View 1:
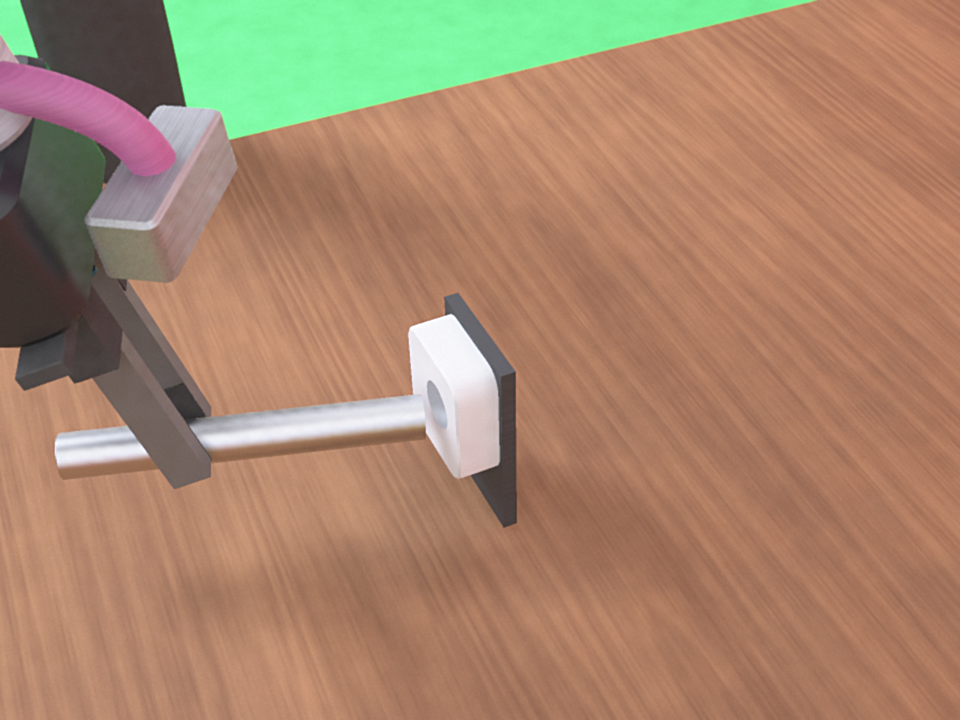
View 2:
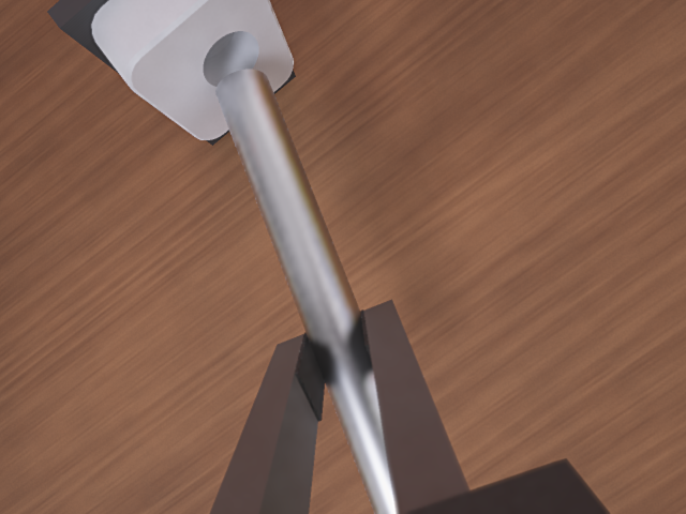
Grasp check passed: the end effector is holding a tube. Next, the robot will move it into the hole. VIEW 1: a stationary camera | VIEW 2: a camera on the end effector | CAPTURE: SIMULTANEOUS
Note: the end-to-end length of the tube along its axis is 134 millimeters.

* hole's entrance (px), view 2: (231, 60)
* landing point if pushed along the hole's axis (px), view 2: (234, 77)
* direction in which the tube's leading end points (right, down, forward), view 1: [0.99, -0.10, 0.11]
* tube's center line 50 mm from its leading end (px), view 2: (298, 232)
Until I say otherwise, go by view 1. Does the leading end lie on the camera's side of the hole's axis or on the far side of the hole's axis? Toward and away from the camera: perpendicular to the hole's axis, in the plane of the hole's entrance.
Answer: far side
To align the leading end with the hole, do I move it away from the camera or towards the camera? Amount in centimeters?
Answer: towards, 0.62 cm
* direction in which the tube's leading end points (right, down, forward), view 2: [-0.37, -0.92, 0.10]
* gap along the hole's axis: 0.49 cm
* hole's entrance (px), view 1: (437, 404)
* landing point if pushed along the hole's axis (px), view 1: (435, 412)
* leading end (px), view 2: (242, 88)
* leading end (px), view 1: (423, 416)
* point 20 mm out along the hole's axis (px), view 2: (271, 109)
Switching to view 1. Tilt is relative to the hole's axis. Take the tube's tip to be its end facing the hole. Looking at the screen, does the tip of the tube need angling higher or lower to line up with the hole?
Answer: Higher
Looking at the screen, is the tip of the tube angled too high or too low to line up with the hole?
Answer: Too low
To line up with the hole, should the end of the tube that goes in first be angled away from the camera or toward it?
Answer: away
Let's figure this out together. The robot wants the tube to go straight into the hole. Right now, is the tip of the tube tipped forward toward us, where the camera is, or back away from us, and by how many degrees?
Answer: Forward toward us, 11 degrees.
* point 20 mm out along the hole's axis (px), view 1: (387, 421)
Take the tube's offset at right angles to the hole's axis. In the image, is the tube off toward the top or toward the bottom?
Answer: Bottom
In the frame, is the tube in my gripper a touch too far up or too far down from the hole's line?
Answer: down
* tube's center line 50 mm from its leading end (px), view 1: (290, 431)
